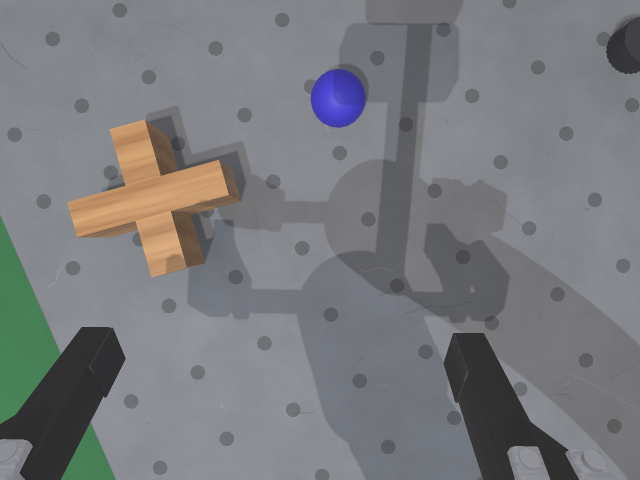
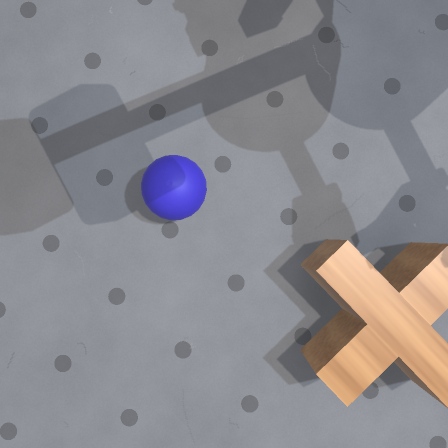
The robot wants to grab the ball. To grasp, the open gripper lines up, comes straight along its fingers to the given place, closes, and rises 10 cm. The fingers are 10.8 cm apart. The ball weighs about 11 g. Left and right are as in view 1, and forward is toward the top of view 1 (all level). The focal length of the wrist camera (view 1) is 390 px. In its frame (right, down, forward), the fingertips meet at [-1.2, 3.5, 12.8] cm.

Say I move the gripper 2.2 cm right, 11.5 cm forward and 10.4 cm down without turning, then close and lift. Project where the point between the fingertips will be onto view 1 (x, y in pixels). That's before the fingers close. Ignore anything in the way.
[335, 105]

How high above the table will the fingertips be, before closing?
1.8 cm

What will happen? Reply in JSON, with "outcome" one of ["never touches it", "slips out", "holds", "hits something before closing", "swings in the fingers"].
{"outcome": "holds"}

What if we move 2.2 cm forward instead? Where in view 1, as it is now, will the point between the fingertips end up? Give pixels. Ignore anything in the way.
[284, 280]
